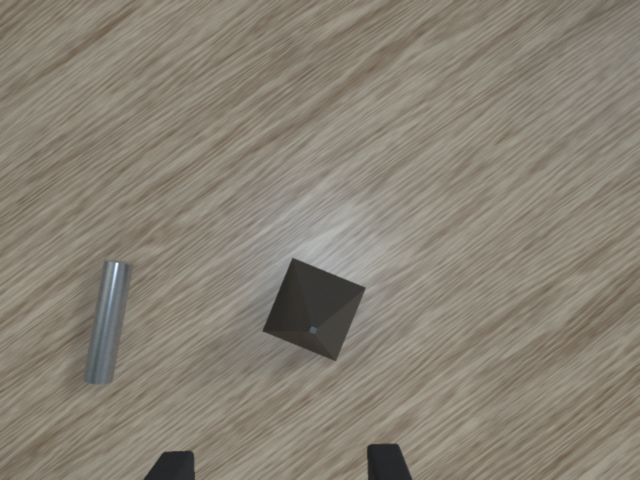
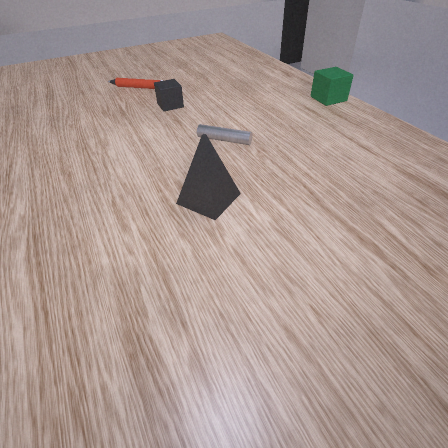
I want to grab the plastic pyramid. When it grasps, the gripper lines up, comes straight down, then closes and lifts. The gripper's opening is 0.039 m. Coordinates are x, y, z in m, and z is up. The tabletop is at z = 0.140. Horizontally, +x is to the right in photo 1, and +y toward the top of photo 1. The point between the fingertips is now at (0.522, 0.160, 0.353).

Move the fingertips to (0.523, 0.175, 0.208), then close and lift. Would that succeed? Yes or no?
No
